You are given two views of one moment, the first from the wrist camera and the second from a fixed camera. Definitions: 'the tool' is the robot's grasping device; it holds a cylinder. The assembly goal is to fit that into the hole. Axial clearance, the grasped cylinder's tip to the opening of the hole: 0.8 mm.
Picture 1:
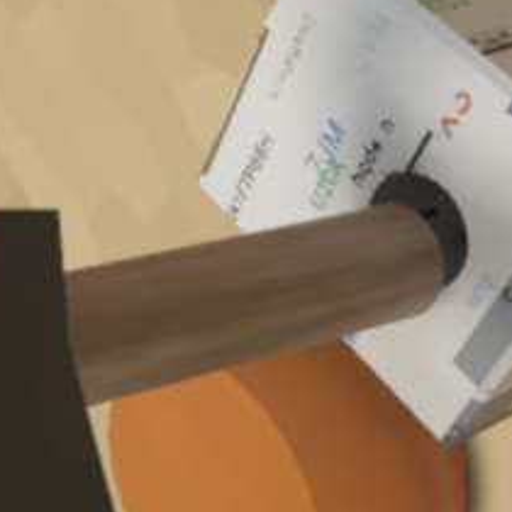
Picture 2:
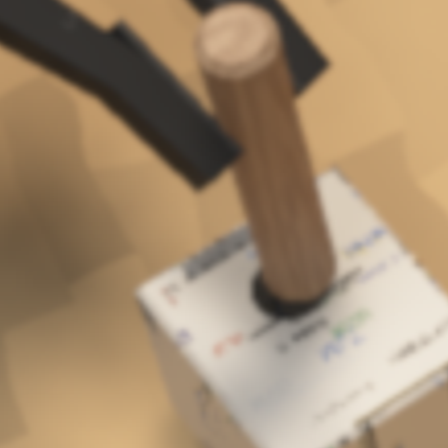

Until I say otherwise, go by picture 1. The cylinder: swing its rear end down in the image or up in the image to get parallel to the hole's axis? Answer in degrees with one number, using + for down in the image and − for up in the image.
5.8

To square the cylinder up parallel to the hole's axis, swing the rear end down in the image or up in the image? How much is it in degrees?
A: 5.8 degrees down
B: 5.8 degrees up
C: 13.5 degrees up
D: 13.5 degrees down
A

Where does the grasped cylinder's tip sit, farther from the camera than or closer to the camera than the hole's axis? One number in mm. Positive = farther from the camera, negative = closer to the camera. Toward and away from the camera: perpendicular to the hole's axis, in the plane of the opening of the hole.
3
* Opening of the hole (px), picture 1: (416, 231)
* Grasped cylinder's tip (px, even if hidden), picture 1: (407, 258)
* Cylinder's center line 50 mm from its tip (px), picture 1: (117, 329)
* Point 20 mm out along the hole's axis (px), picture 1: (314, 270)
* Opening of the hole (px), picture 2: (289, 286)
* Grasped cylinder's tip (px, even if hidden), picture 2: (301, 271)
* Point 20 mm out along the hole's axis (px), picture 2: (277, 234)
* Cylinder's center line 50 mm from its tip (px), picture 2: (268, 156)
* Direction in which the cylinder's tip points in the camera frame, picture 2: [0.09, 0.46, 0.89]
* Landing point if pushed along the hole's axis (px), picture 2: (301, 273)
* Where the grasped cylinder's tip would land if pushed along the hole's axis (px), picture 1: (410, 257)

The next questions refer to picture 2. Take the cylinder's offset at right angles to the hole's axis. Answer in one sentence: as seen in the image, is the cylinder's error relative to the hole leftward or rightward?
Its error is rightward.

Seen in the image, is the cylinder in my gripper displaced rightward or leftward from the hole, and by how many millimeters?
Rightward, 3 mm
